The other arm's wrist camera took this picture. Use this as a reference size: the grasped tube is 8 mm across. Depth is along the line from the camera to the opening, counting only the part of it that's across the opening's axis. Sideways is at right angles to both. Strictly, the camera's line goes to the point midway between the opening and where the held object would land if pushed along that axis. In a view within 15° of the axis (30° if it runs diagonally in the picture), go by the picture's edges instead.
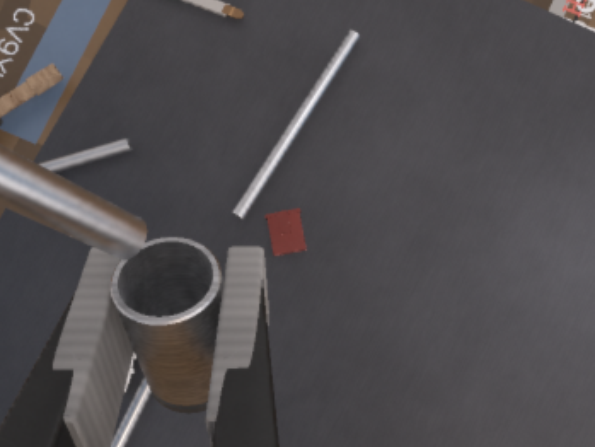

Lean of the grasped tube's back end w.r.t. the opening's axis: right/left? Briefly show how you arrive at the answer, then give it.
Tip at (130, 238)
20 mm back along its center line: (34, 191)
If it were straight, that would be at (101, 153)
The difference has a component of 76.9 px left
At about 6.85 px/mm, that's 76.9 / 6.85 = 11.2 mm
Its back end leans asin(11.2 / 20) = 34° that way, so its tip points right
=> Left
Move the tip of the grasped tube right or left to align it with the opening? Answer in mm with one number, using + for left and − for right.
-3.8
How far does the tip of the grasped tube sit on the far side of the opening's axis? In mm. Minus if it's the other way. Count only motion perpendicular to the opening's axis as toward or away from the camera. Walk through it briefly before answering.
Tip at (130, 238), opening at (165, 277)
Gap along the axis ≈ 7.2 mm
Pushed straight in, it lands at (138, 263)
Its miss has a component of 20.9 px farther from the camera
Scale that way ≈ 4.22 px/mm
Offset = 20.9 / 4.22 = 5.0 mm
=> 5.0
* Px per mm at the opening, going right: 5.6
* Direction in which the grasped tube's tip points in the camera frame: [0.50, 0.30, 0.81]
